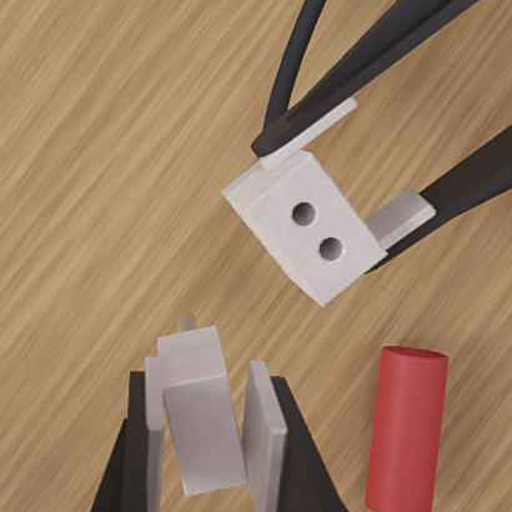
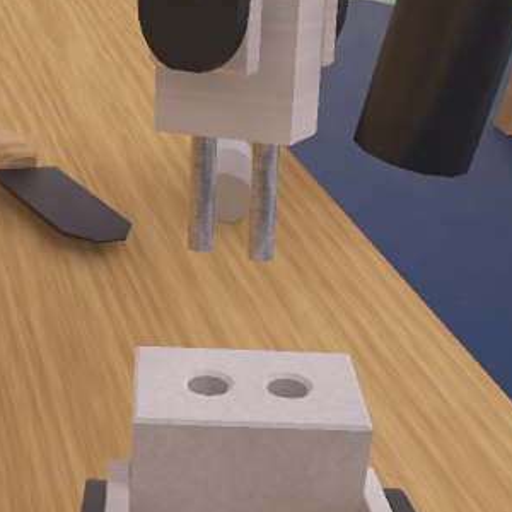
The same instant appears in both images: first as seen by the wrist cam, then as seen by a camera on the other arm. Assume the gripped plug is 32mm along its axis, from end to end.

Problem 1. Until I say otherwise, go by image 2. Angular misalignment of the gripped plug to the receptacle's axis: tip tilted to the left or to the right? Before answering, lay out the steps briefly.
Tip at (229, 253)
20 mm back along its center line: (237, 88)
If it were straight, that would be at (242, 93)
The difference has a component of 5.7 px to the left
At about 8.65 px/mm, that's 5.7 / 8.65 = 0.7 mm
Its rear end leans asin(0.7 / 20) = 2° that way, so its tip points to the right
Answer: Right
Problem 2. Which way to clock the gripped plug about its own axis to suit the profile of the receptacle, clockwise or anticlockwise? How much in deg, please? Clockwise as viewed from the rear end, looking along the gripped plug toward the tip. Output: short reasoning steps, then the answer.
Across its tip, its midline runs from (189, 246) to (271, 259)
Matched to the receptacle, that would run from (185, 252) to (274, 254)
So it's rolled about 26° clockwise
Answer: 26° anticlockwise
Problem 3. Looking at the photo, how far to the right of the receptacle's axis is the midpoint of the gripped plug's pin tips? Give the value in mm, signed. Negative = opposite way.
-3.2
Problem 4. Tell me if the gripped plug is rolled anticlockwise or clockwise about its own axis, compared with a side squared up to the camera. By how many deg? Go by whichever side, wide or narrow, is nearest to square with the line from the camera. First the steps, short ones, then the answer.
Across its tip, its midline runs from (189, 246) to (271, 259)
Square to the camera, that would run from (185, 251) to (274, 255)
So it's rolled about 22° clockwise
Answer: 22° clockwise
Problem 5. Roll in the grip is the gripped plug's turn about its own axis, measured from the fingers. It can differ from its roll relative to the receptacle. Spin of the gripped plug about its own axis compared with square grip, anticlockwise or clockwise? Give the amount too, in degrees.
15° anticlockwise
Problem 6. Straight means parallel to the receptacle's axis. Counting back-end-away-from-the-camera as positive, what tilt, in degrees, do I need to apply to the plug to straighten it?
-7 degrees
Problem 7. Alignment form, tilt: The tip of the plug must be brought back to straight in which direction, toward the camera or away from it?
The tip must be brought back 7° away from the camera.
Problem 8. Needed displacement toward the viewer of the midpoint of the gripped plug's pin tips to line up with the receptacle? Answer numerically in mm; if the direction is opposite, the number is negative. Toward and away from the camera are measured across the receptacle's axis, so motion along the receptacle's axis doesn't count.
+28.6
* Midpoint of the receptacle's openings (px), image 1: (318, 232)
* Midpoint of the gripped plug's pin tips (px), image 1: (191, 342)
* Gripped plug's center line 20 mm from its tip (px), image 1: (199, 396)
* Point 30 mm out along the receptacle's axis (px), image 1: (384, 271)
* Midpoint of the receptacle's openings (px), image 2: (248, 383)
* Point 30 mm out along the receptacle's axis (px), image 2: (275, 89)
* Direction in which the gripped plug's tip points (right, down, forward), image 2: [-0.03, 0.94, 0.33]
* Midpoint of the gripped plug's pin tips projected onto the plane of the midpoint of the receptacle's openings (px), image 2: (228, 265)
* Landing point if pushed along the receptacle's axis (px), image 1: (190, 339)
